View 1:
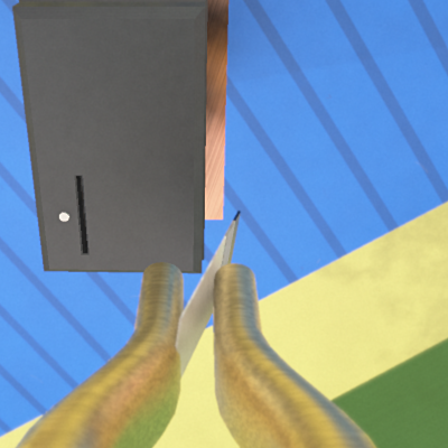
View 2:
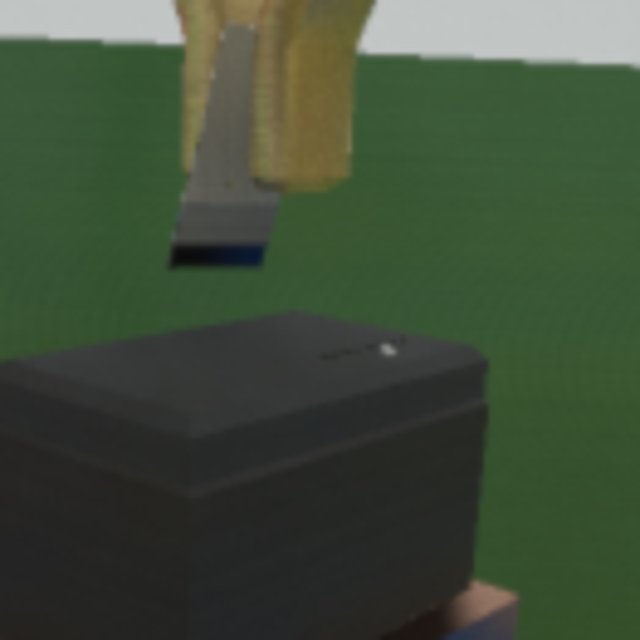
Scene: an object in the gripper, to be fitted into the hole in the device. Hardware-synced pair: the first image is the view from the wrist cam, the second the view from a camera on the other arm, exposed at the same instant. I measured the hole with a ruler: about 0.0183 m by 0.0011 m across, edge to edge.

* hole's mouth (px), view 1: (82, 216)
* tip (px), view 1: (232, 248)
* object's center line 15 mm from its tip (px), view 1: (210, 291)
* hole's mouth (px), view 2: (364, 347)
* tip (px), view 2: (215, 267)
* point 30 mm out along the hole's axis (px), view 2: (380, 106)
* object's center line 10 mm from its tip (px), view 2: (232, 202)
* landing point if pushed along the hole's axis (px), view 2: (214, 309)
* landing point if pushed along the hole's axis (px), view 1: (231, 233)
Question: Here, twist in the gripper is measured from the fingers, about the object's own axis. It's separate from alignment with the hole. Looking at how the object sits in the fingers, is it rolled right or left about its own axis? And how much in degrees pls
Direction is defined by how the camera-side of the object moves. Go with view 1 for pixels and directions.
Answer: 7° right
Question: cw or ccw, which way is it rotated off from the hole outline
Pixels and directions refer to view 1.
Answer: cw
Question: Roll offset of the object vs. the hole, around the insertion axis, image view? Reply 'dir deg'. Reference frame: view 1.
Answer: cw 7
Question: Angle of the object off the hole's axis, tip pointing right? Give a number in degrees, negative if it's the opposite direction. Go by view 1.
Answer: 17
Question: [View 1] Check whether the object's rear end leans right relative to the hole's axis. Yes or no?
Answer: no
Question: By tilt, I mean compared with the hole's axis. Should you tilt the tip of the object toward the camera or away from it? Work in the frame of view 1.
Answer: away
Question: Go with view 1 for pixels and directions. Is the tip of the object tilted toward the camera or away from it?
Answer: toward
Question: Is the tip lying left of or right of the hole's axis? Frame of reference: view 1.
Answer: right
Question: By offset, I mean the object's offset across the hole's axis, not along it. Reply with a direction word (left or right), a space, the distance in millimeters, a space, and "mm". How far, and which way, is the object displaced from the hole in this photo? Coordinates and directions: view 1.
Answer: right 31.0 mm
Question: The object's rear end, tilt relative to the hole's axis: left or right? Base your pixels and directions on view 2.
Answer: right
